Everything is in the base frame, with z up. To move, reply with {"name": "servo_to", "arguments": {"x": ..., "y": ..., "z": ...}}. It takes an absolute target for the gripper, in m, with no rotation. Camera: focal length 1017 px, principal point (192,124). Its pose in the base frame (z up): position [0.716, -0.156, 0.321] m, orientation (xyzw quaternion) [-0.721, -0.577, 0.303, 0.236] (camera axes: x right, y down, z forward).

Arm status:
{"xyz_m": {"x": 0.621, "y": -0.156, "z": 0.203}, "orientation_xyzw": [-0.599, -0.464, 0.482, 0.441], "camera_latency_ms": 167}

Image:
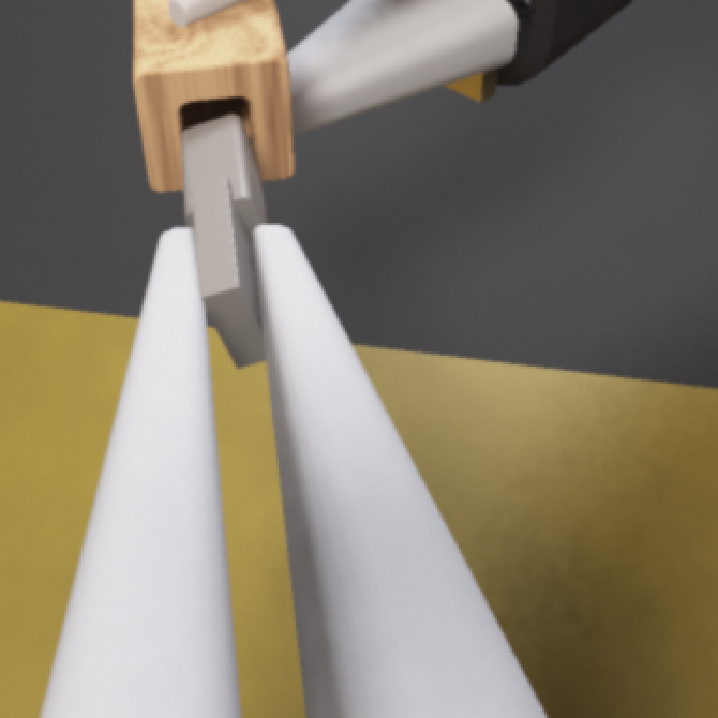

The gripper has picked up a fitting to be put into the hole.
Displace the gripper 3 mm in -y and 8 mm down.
{"name": "servo_to", "arguments": {"x": 0.621, "y": -0.159, "z": 0.195}}

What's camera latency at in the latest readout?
167 ms

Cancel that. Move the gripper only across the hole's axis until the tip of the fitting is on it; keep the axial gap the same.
{"name": "servo_to", "arguments": {"x": 0.621, "y": -0.156, "z": 0.203}}
